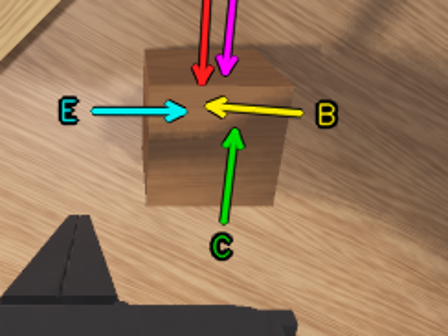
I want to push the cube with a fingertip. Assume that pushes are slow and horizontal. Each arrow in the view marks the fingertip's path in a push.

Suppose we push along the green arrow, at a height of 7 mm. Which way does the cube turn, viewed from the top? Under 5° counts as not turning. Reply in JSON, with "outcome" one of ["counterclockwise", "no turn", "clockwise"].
{"outcome": "counterclockwise"}
